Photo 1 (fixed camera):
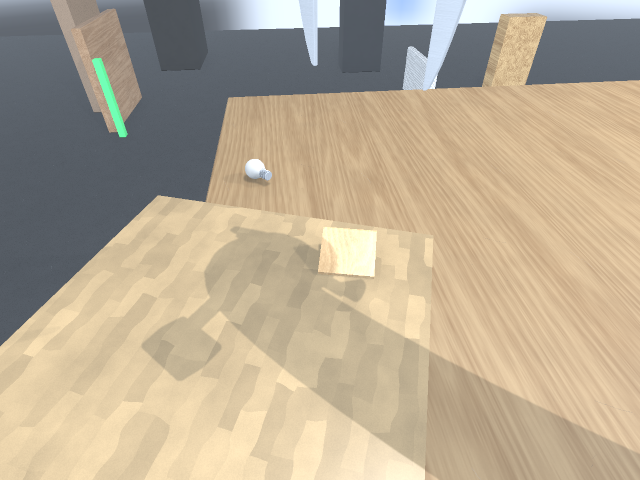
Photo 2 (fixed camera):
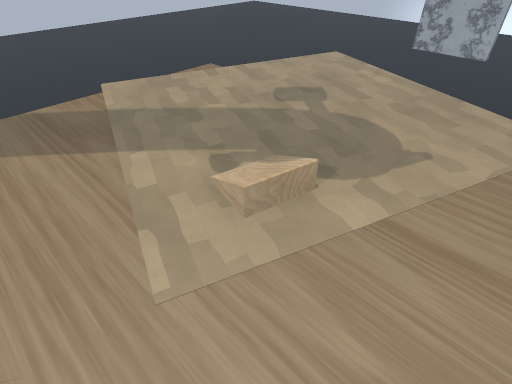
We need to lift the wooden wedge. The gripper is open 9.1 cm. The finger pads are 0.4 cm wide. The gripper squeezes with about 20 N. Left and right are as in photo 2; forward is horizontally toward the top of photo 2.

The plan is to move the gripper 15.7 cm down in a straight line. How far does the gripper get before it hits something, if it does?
All the way
